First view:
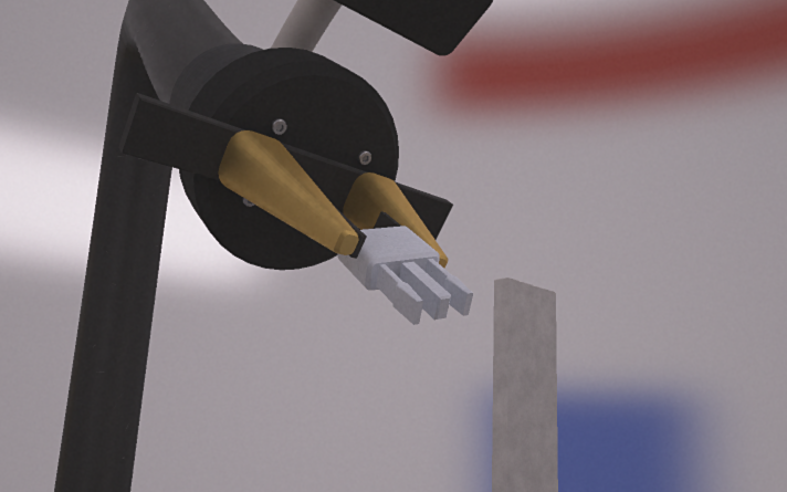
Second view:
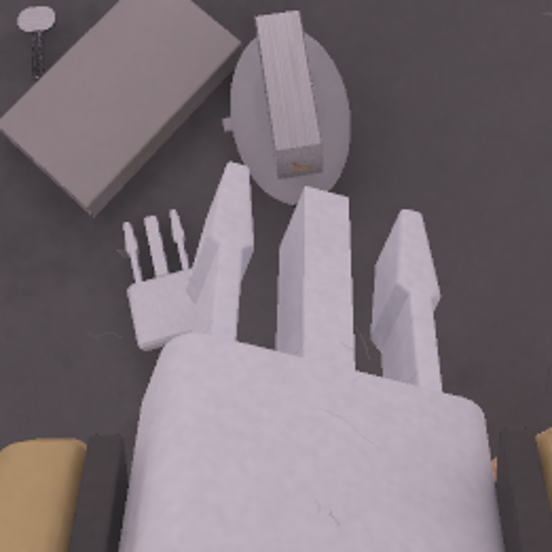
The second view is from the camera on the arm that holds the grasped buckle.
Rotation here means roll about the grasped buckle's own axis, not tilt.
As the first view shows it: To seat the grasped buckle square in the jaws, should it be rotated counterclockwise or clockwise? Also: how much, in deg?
19° clockwise

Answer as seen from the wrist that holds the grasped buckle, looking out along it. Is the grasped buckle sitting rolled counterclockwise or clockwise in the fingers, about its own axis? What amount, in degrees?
19° clockwise
